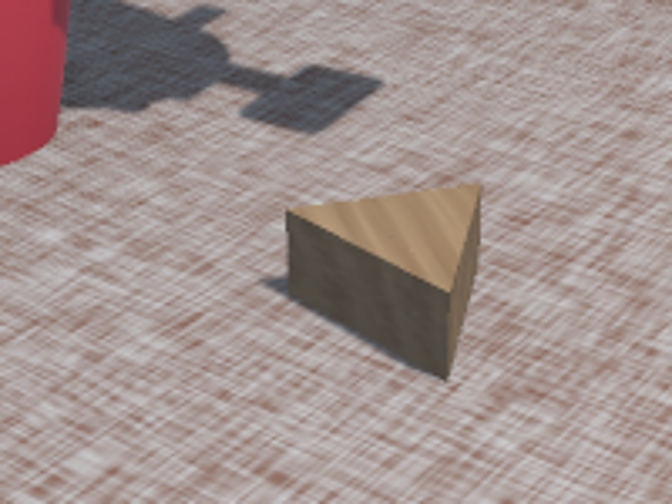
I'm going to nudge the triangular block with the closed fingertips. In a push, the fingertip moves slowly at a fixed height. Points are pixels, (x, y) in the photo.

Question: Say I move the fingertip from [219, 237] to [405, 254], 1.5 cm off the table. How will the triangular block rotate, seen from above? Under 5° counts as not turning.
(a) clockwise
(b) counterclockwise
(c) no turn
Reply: a
